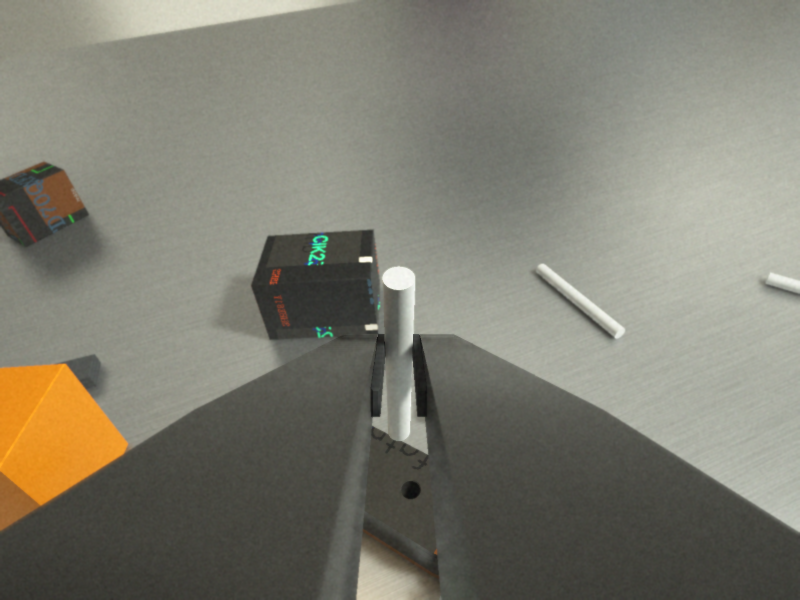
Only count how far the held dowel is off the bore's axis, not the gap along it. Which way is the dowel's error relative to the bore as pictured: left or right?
Left
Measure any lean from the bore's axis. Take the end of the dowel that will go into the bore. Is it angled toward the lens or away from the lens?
Away from the lens
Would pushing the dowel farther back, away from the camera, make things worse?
No
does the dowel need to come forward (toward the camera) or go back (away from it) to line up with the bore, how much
back, 5.8 mm
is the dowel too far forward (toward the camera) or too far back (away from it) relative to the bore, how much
too far forward, 5.8 mm
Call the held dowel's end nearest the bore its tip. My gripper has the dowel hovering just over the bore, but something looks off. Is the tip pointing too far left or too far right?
Too far left.
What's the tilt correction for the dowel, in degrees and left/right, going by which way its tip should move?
3° right
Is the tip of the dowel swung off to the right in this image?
No.
